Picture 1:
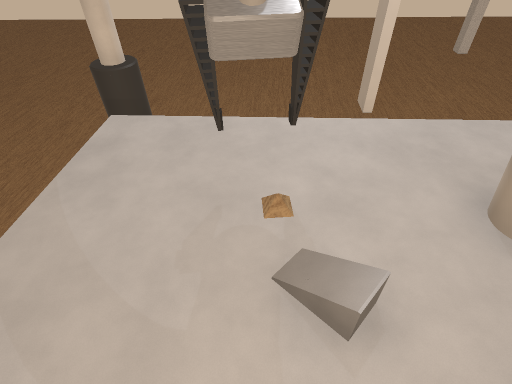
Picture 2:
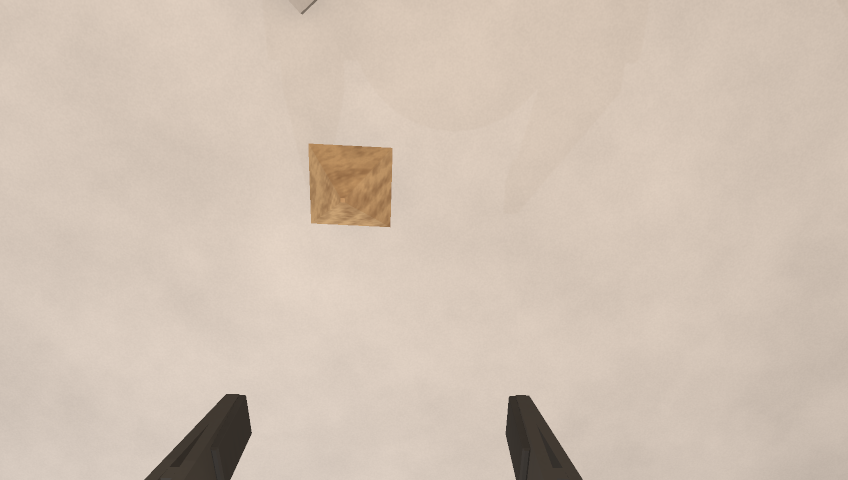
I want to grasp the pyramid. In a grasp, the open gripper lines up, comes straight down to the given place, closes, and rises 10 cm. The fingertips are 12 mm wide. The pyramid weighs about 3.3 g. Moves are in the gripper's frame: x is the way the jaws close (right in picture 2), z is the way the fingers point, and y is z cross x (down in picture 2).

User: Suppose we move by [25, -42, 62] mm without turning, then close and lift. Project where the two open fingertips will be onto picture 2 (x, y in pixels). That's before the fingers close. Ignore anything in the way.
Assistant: [372, 187] and [558, 188]

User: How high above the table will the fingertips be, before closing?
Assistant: 11 mm

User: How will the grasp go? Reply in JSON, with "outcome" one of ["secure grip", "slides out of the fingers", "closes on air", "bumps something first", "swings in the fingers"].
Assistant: {"outcome": "bumps something first"}
